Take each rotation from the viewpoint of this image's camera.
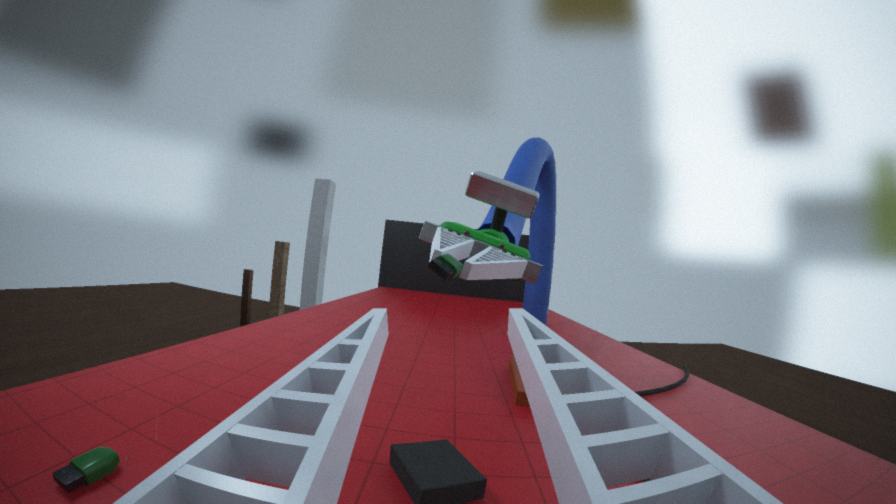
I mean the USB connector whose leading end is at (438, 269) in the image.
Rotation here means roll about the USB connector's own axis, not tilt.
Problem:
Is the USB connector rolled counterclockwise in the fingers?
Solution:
no
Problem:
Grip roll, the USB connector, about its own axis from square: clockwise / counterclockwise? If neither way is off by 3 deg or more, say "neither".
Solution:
clockwise
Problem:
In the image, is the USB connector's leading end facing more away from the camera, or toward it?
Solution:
toward
